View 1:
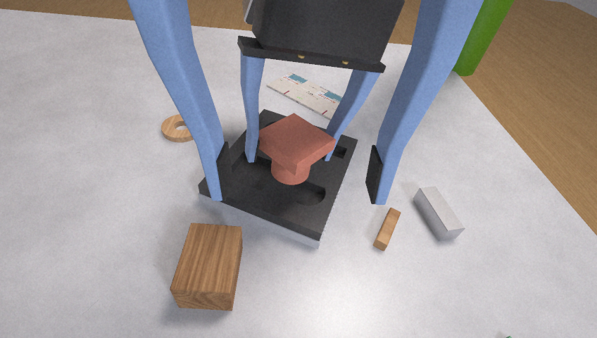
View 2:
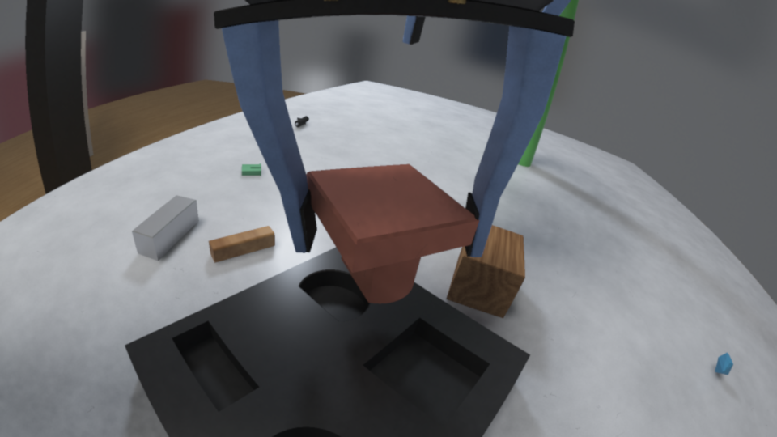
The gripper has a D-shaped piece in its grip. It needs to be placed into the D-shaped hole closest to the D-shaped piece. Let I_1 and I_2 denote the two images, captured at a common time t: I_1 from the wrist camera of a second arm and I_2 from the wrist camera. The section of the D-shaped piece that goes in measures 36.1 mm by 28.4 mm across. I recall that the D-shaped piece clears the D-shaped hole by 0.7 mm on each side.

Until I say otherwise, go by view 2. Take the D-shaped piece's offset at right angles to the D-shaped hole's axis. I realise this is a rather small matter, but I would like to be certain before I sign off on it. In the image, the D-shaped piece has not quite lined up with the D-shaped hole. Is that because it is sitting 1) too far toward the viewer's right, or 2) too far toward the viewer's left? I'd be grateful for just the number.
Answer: 1
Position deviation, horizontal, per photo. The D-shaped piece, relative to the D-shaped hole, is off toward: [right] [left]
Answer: Right
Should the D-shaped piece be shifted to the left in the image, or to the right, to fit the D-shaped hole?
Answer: It should be shifted to the left.
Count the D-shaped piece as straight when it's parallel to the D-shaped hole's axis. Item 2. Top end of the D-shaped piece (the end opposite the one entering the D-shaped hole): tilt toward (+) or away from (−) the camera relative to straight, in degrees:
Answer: 2°
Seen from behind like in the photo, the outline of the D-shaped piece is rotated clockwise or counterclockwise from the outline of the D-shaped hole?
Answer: clockwise
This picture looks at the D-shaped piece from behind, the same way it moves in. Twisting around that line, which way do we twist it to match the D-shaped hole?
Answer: Counterclockwise.
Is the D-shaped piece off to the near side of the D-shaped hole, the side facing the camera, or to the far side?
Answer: near
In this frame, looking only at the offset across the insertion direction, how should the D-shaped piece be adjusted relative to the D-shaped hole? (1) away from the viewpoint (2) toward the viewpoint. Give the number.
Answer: 1
